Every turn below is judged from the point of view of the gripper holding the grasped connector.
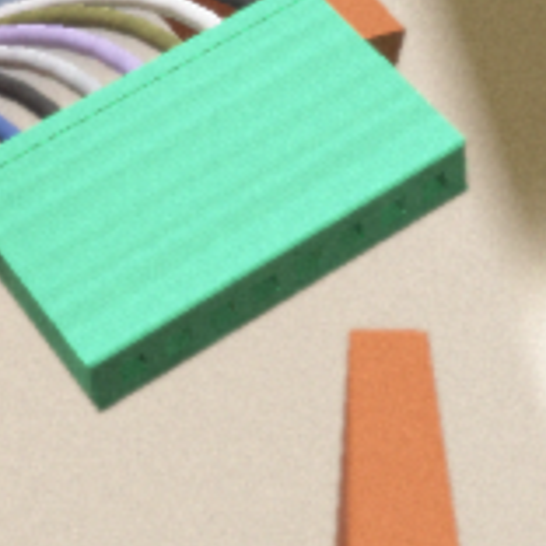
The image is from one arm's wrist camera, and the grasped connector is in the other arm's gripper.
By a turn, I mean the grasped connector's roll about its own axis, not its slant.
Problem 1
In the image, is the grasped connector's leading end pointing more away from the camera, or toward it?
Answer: Toward

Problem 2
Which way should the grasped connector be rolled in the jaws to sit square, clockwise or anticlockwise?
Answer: Anticlockwise
